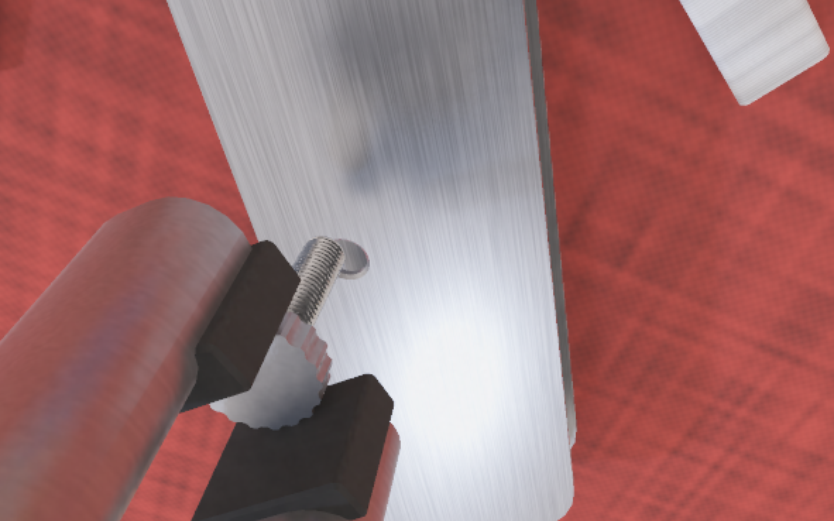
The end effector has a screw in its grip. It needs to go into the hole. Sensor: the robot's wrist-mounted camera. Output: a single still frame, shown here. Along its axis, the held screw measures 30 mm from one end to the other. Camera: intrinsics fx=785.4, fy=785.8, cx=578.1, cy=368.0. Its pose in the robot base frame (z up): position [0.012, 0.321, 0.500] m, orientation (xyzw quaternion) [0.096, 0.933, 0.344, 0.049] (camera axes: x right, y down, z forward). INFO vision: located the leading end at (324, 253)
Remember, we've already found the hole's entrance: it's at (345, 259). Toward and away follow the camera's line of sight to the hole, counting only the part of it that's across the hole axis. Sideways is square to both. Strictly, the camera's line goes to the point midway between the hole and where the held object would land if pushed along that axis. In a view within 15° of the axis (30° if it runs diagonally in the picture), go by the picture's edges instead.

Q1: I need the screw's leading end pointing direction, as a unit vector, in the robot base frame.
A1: [0.05, 0.07, -1.00]
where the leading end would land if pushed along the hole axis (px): (343, 215)
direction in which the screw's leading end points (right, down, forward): [-0.01, -0.59, 0.81]
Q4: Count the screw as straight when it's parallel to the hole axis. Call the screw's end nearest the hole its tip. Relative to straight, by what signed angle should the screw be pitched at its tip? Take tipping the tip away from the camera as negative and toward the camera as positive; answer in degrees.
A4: +5°
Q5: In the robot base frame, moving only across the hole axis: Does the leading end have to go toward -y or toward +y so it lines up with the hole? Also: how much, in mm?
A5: 7 mm +y
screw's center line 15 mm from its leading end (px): (294, 309)
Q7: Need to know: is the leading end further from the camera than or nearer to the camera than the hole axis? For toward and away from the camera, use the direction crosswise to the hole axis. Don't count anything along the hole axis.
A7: nearer
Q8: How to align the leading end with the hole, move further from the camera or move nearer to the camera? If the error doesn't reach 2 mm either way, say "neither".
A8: further
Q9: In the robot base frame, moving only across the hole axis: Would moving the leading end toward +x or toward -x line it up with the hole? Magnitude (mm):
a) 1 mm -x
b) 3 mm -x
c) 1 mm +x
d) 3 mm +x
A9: d
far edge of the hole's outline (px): (338, 274)
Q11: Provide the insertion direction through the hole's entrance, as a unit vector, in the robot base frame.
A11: [0.00, 0.00, -1.00]
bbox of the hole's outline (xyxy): [325, 242, 365, 276]
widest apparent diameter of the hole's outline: 43 px
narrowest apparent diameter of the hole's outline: 32 px
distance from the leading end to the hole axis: 8 mm
